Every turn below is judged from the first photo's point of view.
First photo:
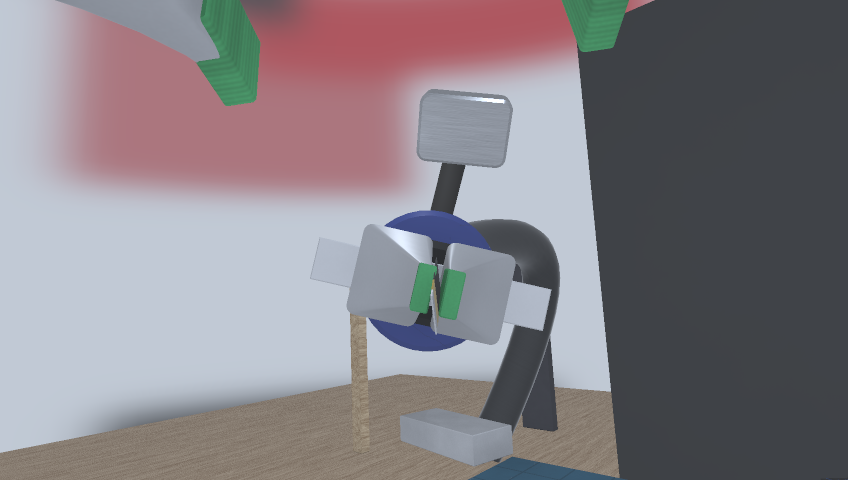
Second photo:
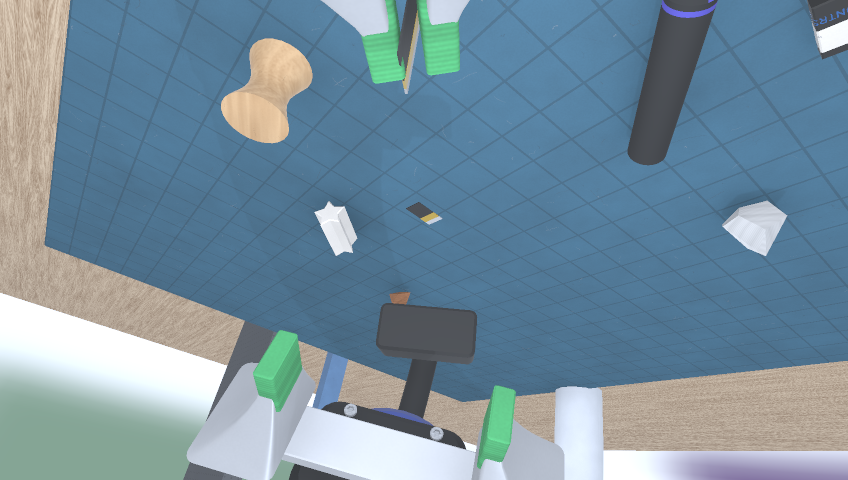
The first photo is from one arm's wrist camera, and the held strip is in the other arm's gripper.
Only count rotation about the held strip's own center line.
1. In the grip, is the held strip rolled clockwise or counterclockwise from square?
counterclockwise
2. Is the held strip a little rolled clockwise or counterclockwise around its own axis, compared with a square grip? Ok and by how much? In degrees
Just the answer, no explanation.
19 degrees counterclockwise
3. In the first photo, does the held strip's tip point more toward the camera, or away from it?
toward
